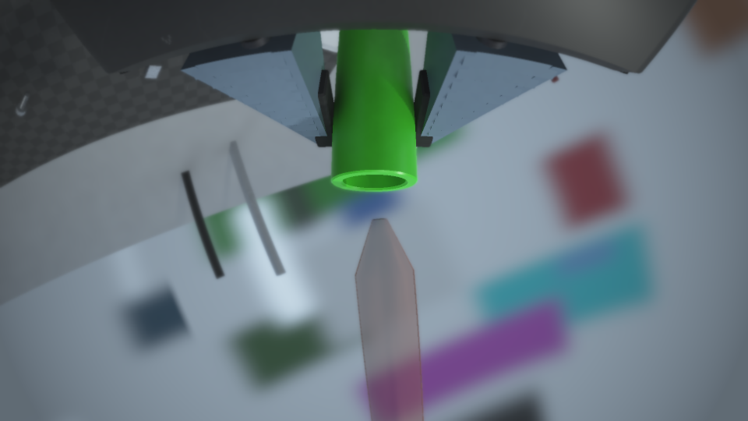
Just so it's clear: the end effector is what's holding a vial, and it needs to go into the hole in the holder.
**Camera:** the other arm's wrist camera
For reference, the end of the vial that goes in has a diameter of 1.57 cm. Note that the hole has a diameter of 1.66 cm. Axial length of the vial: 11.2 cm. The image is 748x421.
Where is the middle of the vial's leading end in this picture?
(379, 218)
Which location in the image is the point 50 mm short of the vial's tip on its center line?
(395, 391)
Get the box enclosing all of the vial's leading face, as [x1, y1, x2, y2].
[372, 218, 386, 219]
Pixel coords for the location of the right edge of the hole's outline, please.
(405, 183)
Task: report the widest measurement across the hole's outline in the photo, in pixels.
63 px
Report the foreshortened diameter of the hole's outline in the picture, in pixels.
15 px
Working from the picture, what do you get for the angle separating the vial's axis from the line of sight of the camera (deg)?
87°
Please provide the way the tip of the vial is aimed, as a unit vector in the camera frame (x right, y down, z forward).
[-0.09, -0.99, 0.09]
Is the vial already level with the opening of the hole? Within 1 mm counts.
No
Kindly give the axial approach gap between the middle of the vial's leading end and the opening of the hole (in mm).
9.2 mm
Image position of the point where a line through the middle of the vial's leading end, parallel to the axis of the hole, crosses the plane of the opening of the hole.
(379, 184)
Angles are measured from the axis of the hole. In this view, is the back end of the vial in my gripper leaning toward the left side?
No
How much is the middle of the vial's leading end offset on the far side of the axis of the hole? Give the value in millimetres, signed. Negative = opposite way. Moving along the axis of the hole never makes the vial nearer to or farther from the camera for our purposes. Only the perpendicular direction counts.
1.6
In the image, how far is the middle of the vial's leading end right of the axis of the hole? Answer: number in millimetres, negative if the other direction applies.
1.3
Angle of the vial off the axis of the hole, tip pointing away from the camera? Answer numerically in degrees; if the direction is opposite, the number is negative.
-3
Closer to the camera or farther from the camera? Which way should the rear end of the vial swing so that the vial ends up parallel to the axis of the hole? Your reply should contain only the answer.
Closer
